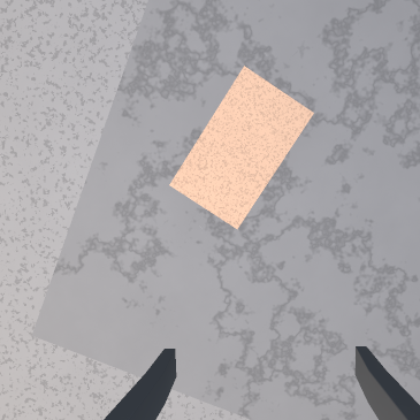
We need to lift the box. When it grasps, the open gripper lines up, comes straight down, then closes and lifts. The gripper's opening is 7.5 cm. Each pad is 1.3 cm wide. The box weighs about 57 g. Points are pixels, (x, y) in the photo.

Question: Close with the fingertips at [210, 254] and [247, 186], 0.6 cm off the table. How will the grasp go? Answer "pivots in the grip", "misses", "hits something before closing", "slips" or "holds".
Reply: hits something before closing
